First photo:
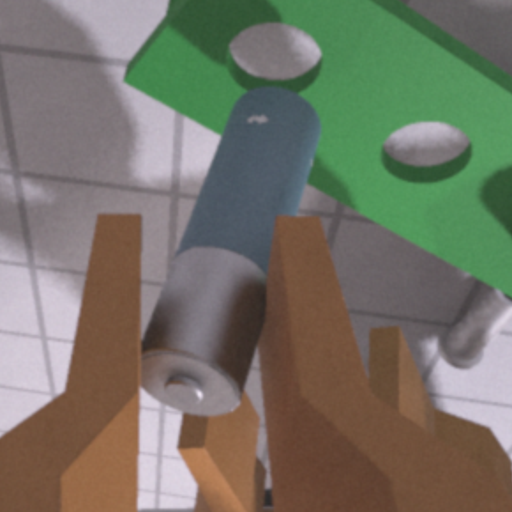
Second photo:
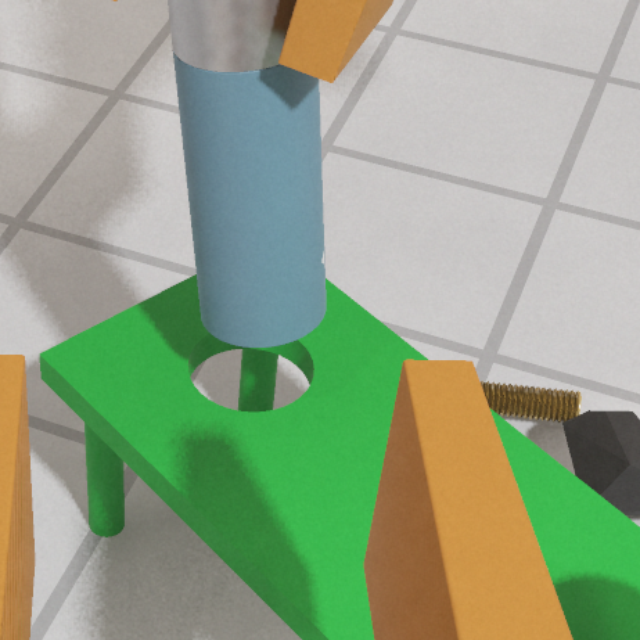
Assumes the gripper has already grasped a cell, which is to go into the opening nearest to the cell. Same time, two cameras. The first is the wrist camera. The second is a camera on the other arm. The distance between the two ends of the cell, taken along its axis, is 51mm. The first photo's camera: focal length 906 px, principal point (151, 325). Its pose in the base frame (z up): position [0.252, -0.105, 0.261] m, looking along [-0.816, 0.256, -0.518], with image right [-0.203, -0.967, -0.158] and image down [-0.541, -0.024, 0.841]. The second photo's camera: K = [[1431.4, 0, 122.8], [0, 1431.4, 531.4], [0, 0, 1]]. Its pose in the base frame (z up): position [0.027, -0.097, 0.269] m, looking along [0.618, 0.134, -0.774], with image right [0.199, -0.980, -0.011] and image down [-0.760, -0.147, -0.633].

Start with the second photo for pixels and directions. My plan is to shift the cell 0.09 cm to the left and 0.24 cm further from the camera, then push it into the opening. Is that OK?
Not yet. Swing the cell's tail end 7° to the right and 6° nearer to the camera, pivoting on its tip. Then make that move, and guide it straight in.
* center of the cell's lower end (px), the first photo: (275, 122)
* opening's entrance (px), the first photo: (273, 62)
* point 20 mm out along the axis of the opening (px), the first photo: (261, 155)
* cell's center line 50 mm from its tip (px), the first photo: (185, 385)
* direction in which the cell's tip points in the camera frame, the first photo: [0.30, -0.78, 0.55]
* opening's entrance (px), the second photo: (250, 366)
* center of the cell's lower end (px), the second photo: (263, 312)
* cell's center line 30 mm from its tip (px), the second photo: (246, 66)
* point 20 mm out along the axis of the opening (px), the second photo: (261, 236)
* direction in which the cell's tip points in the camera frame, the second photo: [0.12, 0.71, 0.69]
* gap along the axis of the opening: 1.10 cm
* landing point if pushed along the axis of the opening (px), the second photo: (257, 381)
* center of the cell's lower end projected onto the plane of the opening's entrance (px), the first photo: (281, 72)
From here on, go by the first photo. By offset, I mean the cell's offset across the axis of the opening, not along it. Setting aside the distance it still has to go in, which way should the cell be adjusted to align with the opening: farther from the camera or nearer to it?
Nearer
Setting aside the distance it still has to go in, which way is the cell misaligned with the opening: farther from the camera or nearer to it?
Farther
